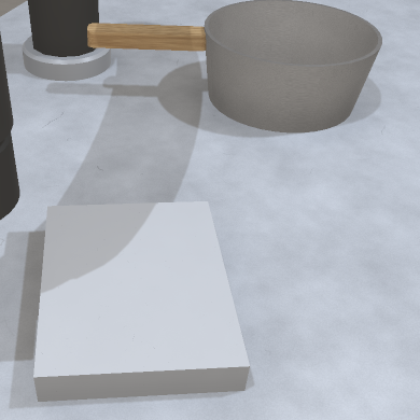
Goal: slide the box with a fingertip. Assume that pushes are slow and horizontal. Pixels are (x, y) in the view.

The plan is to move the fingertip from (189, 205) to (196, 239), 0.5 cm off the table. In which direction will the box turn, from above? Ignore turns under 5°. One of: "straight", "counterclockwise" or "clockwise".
clockwise

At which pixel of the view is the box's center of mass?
(134, 287)

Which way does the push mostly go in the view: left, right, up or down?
down
